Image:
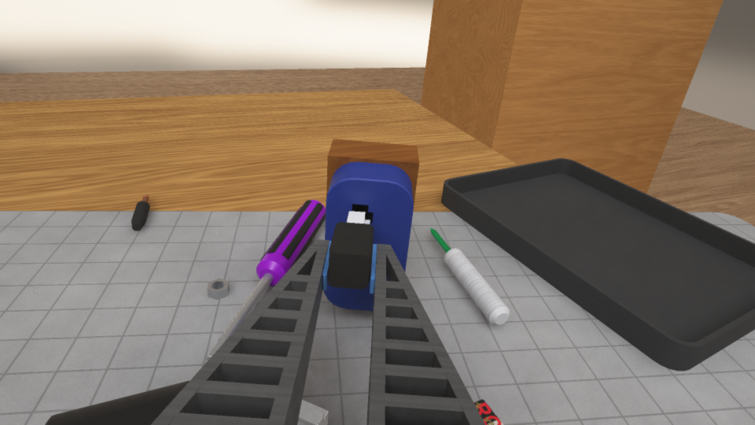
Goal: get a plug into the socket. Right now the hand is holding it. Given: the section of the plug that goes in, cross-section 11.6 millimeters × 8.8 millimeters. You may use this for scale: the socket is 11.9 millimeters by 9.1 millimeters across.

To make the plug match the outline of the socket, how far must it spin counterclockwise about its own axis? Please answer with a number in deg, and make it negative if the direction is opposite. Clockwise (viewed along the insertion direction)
-0.6
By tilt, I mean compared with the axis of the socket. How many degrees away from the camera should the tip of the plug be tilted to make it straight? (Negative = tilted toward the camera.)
-8.5°
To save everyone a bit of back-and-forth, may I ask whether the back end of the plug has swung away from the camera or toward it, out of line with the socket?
Toward
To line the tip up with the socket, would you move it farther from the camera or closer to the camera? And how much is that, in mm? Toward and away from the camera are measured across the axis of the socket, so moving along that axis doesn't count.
Closer, 1.1 mm
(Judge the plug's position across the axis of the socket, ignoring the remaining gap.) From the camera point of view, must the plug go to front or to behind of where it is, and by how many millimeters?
To front, 1.1 mm
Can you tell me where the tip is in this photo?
(356,224)
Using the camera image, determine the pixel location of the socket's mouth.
(359,216)
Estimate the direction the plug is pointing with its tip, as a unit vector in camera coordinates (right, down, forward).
[0.02, -0.34, 0.94]
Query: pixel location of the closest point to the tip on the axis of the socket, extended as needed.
(358,222)
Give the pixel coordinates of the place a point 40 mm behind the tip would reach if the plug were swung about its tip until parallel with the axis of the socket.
(348,284)
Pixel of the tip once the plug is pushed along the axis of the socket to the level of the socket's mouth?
(357,218)
